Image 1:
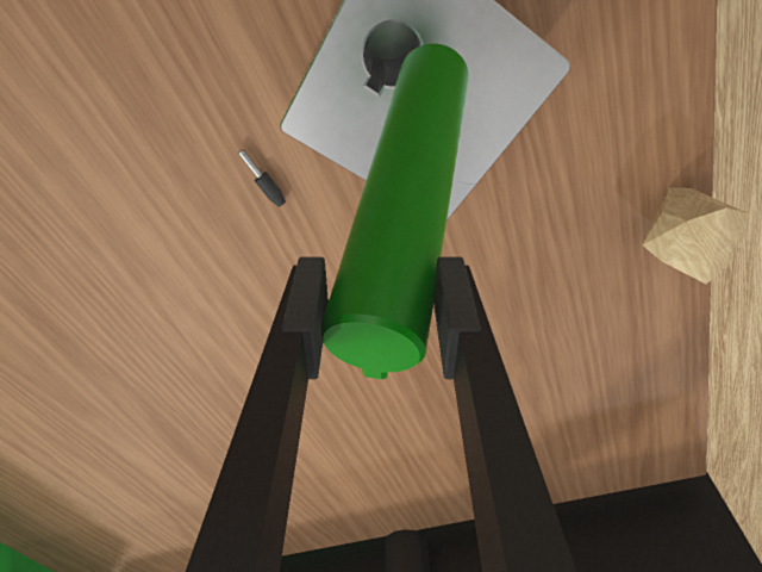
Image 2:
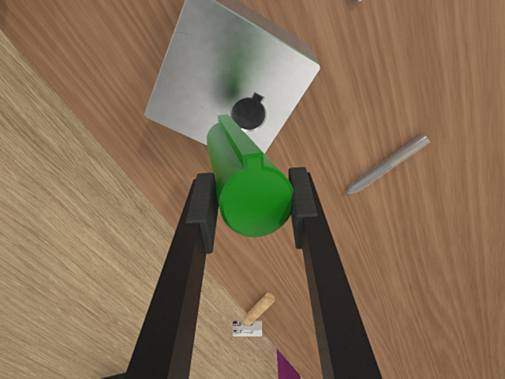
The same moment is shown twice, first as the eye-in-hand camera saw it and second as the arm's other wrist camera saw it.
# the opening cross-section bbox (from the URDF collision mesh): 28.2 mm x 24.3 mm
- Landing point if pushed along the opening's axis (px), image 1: (427, 54)
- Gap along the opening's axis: 34 mm
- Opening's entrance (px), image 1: (392, 55)
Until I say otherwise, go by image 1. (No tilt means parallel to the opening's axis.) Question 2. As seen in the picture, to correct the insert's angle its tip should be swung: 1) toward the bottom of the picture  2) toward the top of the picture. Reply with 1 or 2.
1
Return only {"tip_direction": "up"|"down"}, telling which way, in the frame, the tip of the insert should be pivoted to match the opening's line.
{"tip_direction": "down"}
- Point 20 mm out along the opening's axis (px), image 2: (247, 127)
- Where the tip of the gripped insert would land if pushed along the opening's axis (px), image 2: (228, 117)
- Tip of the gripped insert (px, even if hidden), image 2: (225, 140)
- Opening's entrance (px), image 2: (248, 115)
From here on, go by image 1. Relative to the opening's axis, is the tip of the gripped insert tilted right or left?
Right
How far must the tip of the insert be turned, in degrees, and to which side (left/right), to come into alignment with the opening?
11 degrees, left
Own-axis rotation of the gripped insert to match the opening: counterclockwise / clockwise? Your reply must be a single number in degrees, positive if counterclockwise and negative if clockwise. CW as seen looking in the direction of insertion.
-33
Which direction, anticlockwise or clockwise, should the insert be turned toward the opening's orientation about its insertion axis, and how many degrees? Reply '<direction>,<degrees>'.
clockwise,33
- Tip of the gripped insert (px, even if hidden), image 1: (434, 75)
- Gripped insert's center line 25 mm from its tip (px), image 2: (229, 148)
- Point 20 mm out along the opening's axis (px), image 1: (393, 67)
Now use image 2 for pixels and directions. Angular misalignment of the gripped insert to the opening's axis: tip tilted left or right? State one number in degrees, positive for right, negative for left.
-8
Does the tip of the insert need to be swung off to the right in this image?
Yes.
